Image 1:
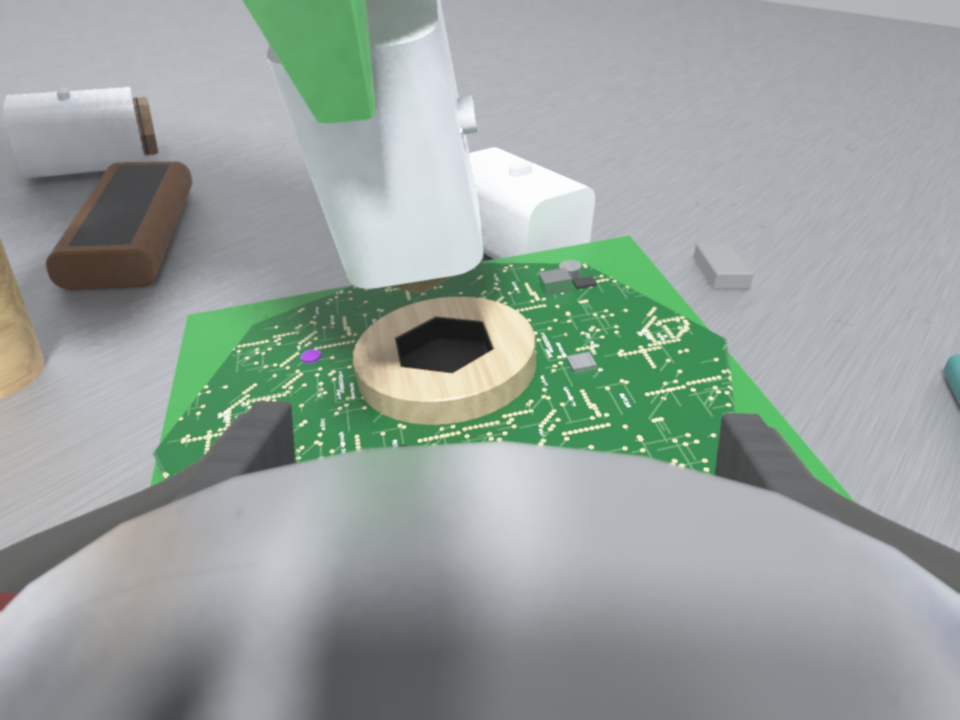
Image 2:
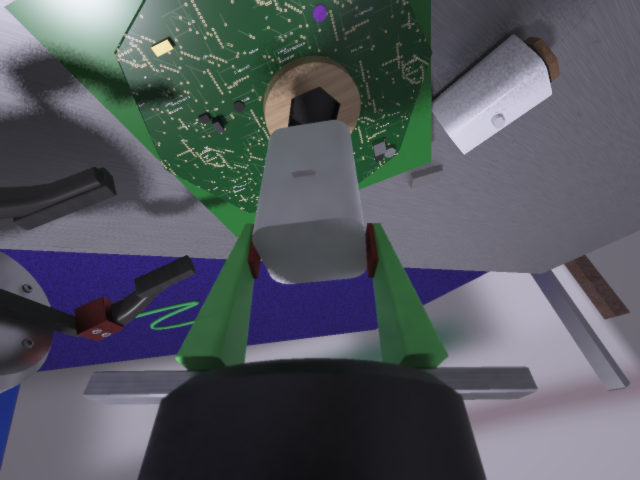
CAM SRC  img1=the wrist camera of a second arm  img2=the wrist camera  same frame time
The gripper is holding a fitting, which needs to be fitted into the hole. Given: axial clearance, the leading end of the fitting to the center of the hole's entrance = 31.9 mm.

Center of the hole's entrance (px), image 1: [443, 343]
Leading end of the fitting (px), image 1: [421, 258]
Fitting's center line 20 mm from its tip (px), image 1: [404, 196]
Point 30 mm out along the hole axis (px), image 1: [430, 253]
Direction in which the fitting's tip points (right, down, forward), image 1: [0.16, 0.69, 0.71]
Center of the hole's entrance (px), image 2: [313, 115]
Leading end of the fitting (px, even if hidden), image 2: [313, 149]
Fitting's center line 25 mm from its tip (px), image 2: [313, 181]
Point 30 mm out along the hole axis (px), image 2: [325, 147]
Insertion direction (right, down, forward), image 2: [-0.20, -0.78, 0.59]
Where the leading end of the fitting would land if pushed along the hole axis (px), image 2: [302, 114]
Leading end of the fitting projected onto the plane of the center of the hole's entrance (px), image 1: [436, 356]
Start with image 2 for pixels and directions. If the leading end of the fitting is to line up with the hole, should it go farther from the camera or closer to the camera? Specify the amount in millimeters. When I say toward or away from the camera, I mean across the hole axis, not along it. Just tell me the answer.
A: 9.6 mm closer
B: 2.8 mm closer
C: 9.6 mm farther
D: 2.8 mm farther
D
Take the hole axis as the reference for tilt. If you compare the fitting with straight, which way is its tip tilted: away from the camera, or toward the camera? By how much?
Away from the camera, 5 degrees
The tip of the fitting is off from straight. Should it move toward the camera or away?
toward
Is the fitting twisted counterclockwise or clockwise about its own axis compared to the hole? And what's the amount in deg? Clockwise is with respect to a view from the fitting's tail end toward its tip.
10 degrees clockwise
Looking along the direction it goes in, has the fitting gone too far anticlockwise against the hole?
No
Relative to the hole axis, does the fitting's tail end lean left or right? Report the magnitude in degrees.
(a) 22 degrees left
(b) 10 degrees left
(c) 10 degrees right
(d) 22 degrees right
b
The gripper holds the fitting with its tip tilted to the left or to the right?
The tip is tilted to the right.
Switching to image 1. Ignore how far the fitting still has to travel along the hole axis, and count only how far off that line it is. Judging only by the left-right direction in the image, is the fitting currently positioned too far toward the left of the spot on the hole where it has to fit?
Yes
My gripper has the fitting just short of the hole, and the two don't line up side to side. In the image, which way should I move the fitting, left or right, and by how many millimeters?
Right, 2.7 mm
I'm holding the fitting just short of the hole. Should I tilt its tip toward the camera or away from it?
Toward the camera.
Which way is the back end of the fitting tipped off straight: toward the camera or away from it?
The back end is tipped toward the camera.
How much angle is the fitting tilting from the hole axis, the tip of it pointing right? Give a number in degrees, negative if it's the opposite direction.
5
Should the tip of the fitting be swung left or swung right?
It should be swung left.
